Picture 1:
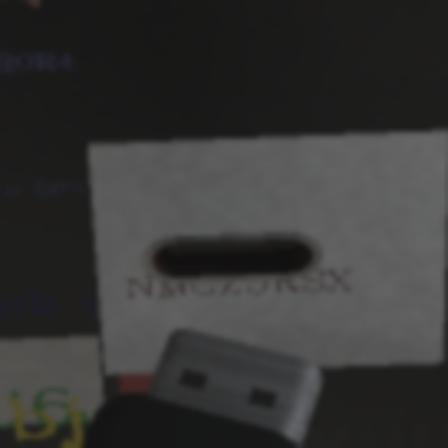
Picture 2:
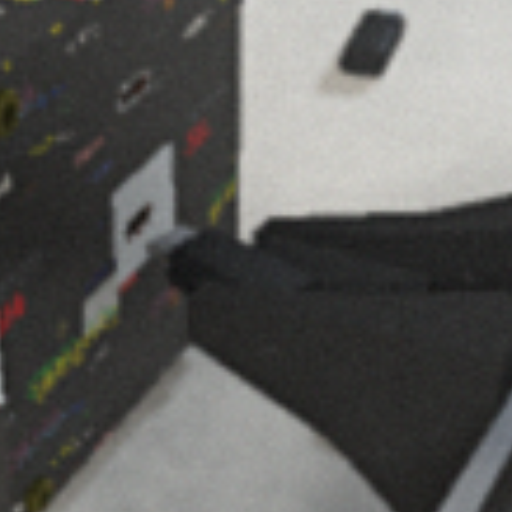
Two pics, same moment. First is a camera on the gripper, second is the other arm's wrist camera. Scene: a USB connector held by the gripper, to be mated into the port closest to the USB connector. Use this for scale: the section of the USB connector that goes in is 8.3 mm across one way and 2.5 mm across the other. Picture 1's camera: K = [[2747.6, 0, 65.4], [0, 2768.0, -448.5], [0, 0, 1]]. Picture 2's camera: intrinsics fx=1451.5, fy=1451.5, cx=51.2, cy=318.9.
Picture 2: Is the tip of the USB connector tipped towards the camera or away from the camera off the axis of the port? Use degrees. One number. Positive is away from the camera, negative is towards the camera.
17
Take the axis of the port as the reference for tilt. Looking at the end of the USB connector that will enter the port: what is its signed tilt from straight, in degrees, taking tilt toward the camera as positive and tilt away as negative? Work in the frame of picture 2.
-17°
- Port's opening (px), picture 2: (138, 220)
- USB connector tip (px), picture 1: (245, 356)
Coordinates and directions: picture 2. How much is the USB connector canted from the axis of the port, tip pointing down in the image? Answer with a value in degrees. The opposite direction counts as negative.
-9
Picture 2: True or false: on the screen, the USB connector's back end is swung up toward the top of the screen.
False
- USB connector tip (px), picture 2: (163, 239)
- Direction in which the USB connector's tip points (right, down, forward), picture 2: [-0.61, -0.40, 0.68]
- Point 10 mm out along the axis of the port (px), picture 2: (193, 236)
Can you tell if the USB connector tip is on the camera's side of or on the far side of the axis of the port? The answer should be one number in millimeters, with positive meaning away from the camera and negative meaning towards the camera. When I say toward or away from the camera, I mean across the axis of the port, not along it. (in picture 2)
2
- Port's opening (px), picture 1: (232, 258)
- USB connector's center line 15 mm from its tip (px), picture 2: (228, 275)
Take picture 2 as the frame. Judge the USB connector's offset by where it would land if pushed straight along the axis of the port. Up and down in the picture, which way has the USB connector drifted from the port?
Down
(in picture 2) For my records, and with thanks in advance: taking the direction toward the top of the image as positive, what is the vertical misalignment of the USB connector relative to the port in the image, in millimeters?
-2 mm
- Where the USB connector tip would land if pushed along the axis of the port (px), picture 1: (241, 291)
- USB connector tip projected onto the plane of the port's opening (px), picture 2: (140, 232)
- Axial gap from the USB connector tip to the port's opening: 4 mm
